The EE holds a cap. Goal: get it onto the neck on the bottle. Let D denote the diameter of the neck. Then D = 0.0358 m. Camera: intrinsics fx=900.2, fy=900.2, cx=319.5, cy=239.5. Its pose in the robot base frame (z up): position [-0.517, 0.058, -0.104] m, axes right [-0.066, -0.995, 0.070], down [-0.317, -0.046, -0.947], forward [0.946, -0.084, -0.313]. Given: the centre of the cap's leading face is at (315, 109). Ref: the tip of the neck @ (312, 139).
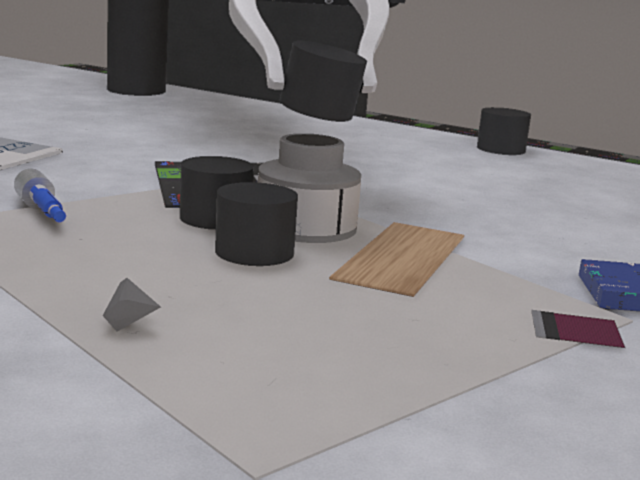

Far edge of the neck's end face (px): (312, 133)
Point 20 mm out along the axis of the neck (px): (314, 103)
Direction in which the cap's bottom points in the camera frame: [-0.24, 0.90, 0.36]
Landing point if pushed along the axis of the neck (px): (313, 140)
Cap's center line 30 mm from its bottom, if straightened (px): (319, 53)
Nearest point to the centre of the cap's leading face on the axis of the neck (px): (314, 108)
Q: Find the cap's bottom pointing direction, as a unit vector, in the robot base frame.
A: [0.07, 0.17, -0.98]
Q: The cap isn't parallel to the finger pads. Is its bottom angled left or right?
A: Left
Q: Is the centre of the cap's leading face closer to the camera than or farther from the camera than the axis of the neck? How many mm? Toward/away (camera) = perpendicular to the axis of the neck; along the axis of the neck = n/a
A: Can't tell exactly from this view: probably between 12.0 mm closer and 0.0 mm. I'd look again from closer, or from another side.
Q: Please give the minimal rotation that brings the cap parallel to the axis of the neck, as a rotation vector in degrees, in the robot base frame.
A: [-10, 4, 0]
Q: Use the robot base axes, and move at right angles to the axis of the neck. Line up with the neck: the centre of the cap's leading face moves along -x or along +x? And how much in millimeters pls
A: Unclear from this view: somewhere between 1.0 mm +x and 12.0 mm +x. I'd look again from closer, or from another side.
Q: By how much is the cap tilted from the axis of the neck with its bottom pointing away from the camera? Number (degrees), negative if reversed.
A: 3
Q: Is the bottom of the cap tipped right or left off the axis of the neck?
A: Left
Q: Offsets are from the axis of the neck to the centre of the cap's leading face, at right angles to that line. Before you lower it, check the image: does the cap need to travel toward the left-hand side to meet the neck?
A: Yes
